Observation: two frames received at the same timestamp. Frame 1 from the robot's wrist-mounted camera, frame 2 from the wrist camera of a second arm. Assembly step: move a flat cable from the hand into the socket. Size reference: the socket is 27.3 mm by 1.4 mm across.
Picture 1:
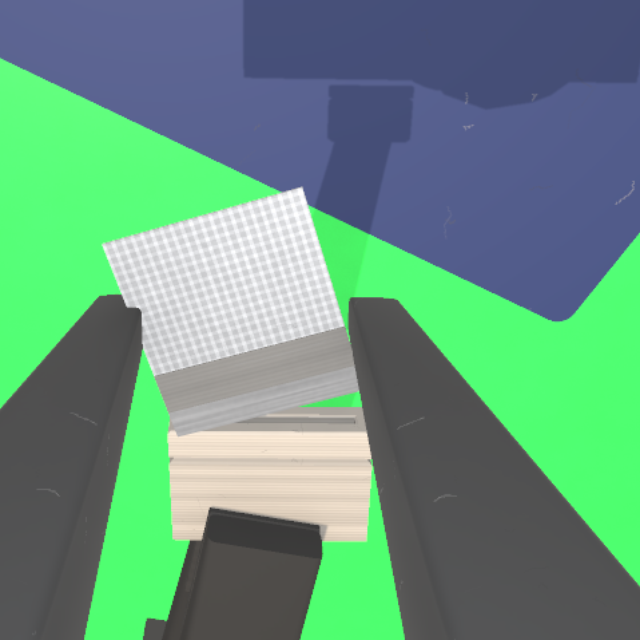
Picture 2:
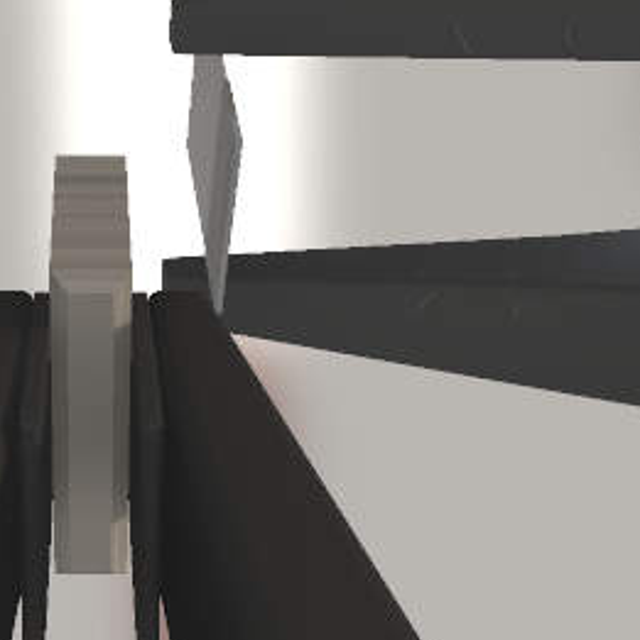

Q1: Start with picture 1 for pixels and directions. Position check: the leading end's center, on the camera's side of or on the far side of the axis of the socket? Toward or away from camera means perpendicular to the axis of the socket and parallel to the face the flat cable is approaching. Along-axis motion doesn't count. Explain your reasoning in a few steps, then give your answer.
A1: Picture 1: leading end at (269, 412), socket at (270, 418)
Picture 2: leading end at (228, 233), socket at (90, 301)
Let g be the gap along the axis, d the offset away from picture 1's camera, and s the offset to the right in picture 1
s ≈ -0.1 mm
In picture 1 it looks 0.8 mm out along the axis: 0.77 g + 0.64 d = 0.8
In picture 2 it looks 15.1 mm across the axis (right is positive): -1.0 d + 0.03 s = 15.1
Solving: g = 13.6 mm, d = -15.1 mm
Answer: Camera's side
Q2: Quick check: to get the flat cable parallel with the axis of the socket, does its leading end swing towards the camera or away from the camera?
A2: Away
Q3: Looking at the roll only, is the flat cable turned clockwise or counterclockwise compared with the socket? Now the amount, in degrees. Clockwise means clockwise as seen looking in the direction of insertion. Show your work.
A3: Across its leading end, its midline runs from (180, 434) to (361, 389)
Matched to the socket, that would run from (180, 434) to (361, 389)
So it's rolled about 0°
Answer: 0°
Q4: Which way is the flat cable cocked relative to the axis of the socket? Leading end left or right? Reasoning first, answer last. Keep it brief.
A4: Leading end at (269, 412)
30 mm back along its center line: (200, 216)
If it were straight, that would be at (271, 213)
The difference has a component of 71.7 px left
At about 8.03 px/mm, that's 71.7 / 8.03 = 8.9 mm
Its back end leans asin(8.9 / 30) = 17° that way, so its leading end points right
Answer: Right
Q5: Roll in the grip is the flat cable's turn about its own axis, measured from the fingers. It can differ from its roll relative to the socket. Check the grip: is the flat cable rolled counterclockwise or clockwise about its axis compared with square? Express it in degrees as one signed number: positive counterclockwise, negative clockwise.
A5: -1
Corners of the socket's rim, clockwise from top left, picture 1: (185, 415), (354, 416), (355, 422), (185, 421)
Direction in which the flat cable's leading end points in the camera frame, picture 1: [0.30, 0.91, 0.28]
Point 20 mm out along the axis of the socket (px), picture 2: (90, 212)
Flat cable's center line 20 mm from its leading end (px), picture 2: (205, 116)
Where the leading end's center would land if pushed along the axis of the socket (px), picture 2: (240, 296)
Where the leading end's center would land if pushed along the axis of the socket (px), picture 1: (268, 490)
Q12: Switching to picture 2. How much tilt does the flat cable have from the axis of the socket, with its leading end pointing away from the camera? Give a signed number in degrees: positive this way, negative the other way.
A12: 18
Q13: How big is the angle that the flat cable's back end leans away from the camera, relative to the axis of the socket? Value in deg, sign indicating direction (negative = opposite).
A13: -18
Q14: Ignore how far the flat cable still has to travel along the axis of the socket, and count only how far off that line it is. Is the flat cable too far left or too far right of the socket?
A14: right
